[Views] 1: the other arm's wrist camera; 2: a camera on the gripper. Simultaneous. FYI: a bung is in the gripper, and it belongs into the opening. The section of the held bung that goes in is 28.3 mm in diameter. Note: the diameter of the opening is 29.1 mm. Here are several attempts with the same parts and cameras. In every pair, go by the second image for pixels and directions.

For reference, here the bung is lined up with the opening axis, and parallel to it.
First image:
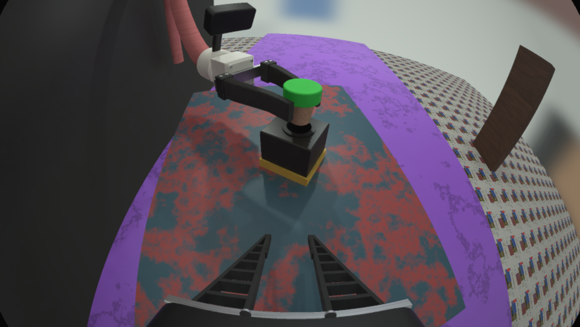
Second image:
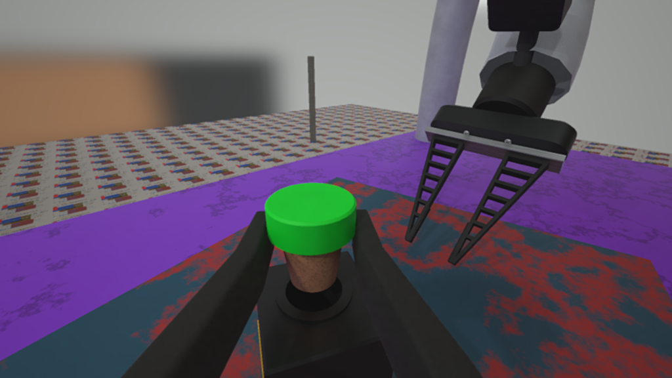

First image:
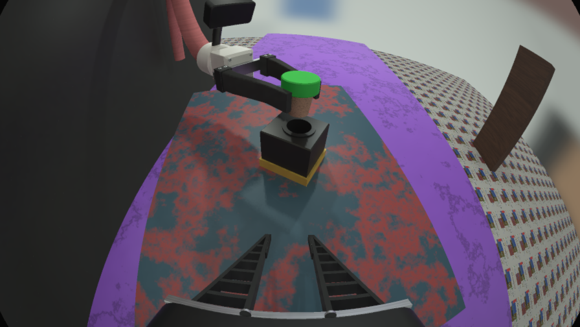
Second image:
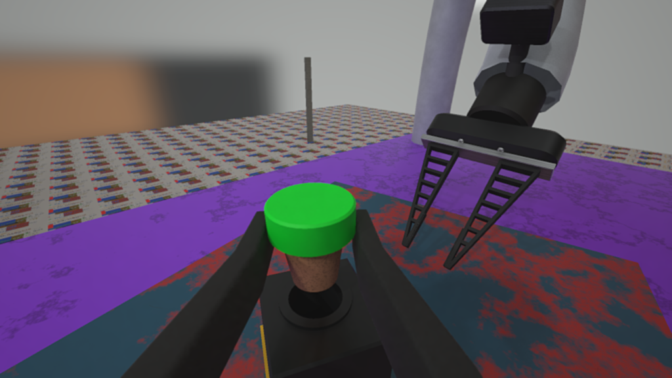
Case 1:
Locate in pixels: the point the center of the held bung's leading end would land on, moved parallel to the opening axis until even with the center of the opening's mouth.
[316, 300]
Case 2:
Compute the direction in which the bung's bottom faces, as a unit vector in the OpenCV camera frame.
[0.02, 0.90, 0.44]
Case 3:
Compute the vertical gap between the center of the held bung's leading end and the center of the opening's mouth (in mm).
17.2 mm

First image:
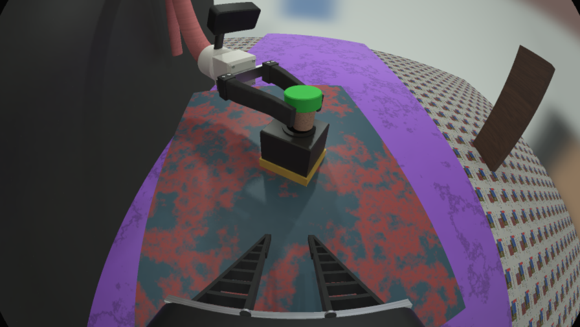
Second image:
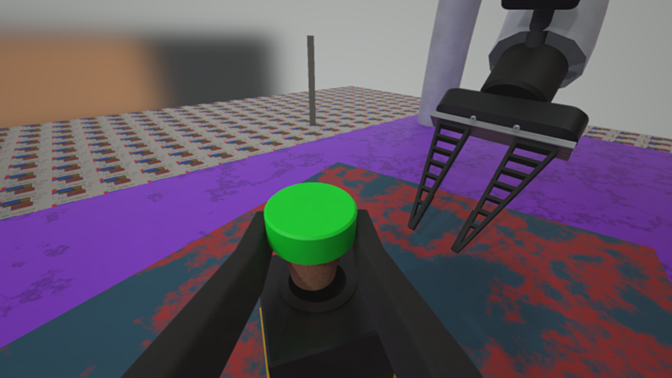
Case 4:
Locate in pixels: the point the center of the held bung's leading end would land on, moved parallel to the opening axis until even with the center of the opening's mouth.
[313, 273]
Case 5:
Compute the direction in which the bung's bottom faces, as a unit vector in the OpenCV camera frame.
[-0.02, 0.83, 0.56]
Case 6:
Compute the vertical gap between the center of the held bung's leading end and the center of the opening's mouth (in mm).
1.3 mm
